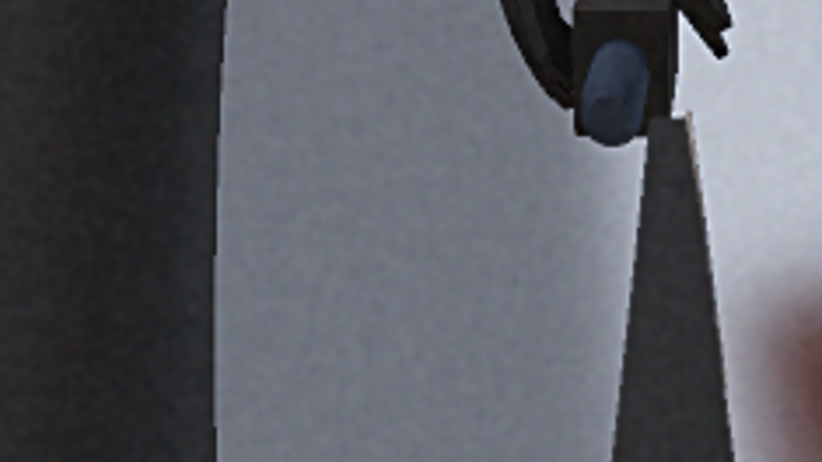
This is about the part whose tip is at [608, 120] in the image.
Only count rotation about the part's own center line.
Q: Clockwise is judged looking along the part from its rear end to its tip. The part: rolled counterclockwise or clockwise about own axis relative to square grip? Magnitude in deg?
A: counterclockwise, 28 deg
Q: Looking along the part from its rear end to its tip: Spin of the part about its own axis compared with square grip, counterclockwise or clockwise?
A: counterclockwise
